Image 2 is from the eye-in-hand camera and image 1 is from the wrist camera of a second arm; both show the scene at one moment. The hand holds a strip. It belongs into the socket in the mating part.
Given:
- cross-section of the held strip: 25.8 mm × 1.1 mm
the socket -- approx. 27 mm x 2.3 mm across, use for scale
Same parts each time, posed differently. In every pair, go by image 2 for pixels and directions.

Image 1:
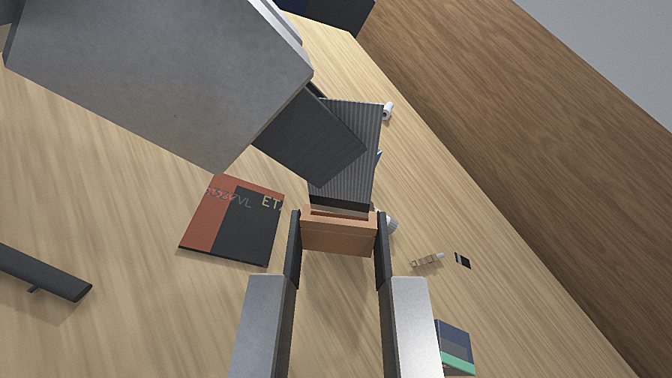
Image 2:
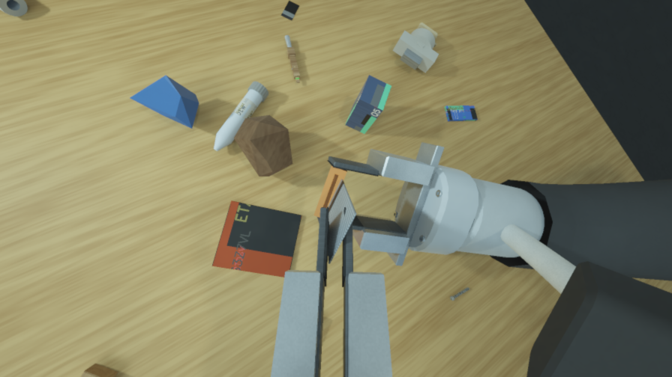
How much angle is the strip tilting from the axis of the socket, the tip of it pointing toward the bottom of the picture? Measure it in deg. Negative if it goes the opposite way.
-5
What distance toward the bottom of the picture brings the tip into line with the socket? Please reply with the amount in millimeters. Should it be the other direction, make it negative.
-1
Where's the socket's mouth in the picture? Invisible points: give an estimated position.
(329, 194)
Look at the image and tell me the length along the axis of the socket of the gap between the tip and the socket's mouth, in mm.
5

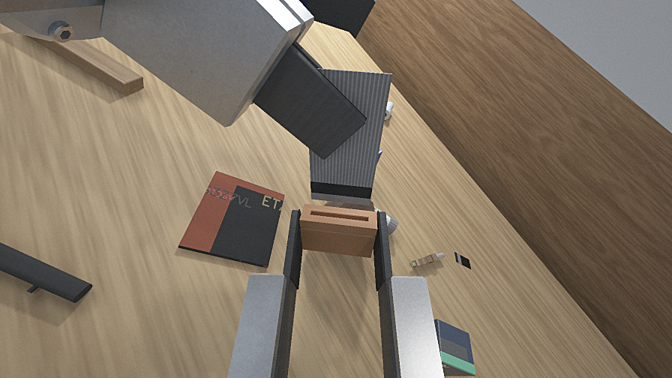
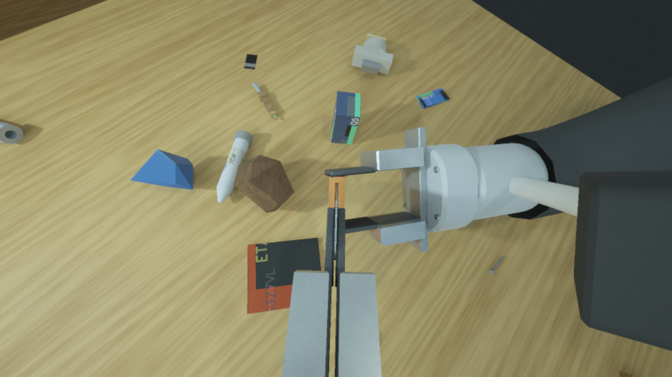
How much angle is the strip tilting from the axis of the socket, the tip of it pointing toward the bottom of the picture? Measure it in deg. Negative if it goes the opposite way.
0
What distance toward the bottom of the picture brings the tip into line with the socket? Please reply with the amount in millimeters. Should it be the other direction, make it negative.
0
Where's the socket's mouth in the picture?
(336, 202)
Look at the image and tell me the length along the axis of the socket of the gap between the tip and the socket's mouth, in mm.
9

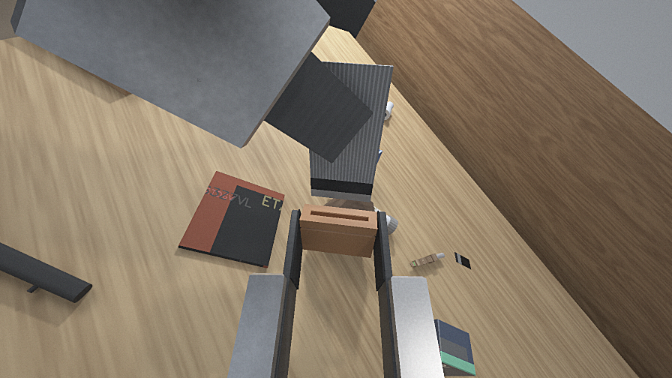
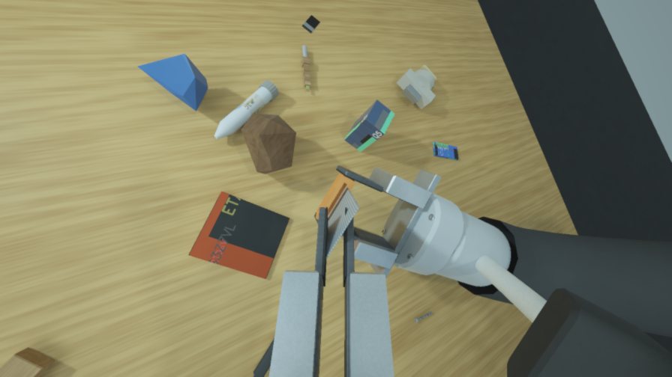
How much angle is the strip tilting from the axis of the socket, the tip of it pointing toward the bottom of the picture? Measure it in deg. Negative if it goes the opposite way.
0
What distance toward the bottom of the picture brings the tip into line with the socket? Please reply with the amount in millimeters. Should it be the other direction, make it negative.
0
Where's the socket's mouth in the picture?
(335, 200)
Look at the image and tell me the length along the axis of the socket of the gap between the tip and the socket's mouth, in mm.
11
